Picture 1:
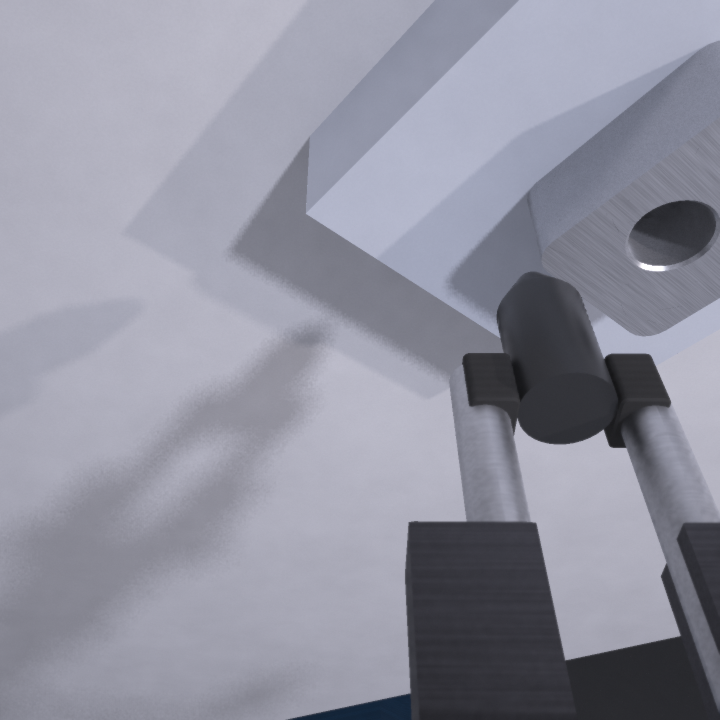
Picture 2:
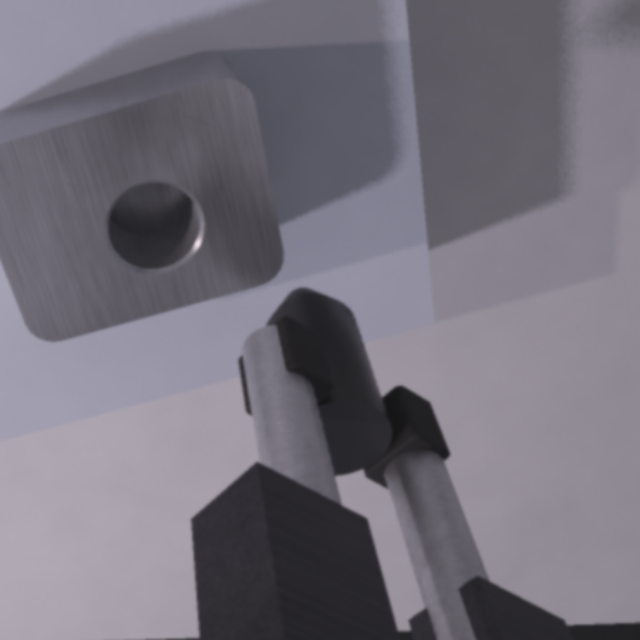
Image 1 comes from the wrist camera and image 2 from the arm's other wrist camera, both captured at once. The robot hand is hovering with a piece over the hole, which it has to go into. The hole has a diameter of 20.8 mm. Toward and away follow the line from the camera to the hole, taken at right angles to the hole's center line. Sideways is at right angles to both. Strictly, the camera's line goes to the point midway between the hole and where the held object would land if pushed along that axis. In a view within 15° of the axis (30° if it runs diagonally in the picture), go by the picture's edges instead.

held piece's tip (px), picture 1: [531, 283]
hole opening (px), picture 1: [672, 237]
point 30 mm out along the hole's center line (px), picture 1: [709, 326]
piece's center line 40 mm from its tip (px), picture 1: [563, 395]
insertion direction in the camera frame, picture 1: [-0.01, -0.76, 0.65]
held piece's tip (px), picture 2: [301, 300]
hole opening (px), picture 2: [154, 228]
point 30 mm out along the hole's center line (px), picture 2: [170, 290]
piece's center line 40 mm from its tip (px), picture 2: [333, 424]
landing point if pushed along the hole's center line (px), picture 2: [291, 281]
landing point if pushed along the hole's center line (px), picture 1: [525, 257]
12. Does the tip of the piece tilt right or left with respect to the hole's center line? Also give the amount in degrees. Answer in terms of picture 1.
left, 3.1 deg
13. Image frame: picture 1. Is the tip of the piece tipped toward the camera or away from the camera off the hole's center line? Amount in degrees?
away, 8.5 deg
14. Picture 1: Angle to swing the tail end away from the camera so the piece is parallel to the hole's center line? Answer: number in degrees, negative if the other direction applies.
8.5
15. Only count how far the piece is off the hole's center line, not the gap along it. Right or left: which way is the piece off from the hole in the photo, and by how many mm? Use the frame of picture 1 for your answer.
Left, 35 mm
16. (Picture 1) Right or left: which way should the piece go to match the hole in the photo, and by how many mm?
Right, 35 mm
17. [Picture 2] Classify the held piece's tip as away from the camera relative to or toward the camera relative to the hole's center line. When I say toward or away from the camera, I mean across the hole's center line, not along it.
away
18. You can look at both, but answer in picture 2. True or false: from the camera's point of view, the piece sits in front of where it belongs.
False
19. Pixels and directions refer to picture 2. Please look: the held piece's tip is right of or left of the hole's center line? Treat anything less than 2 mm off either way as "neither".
right
